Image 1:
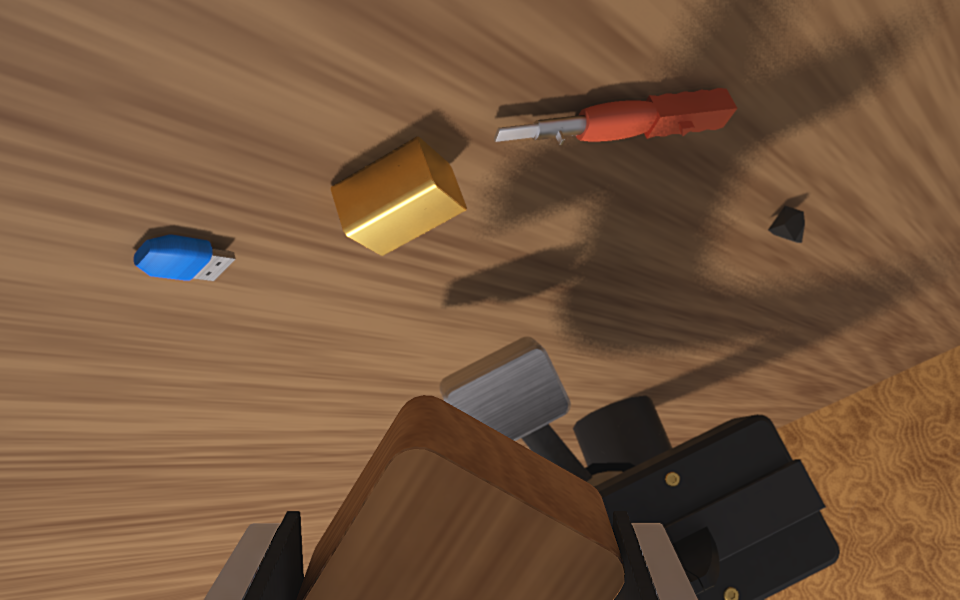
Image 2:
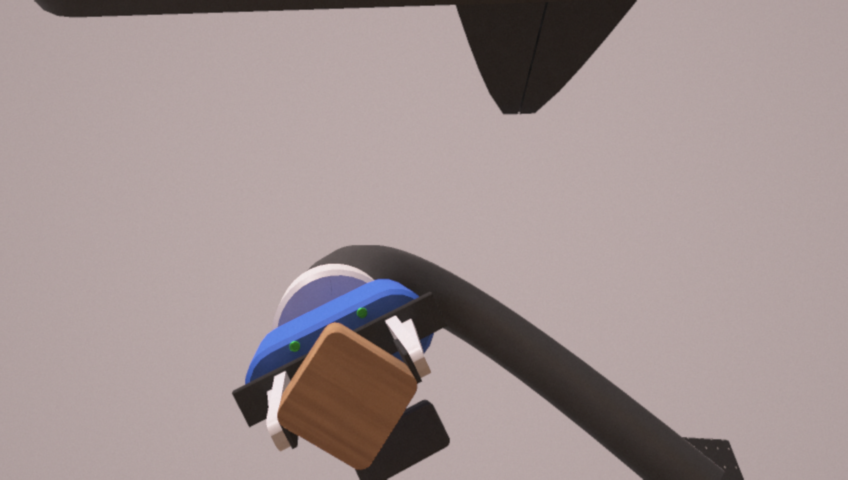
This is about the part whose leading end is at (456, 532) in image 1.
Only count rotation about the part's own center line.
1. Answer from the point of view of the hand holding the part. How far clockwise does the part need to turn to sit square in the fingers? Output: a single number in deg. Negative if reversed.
-31
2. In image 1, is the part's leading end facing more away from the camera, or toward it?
away
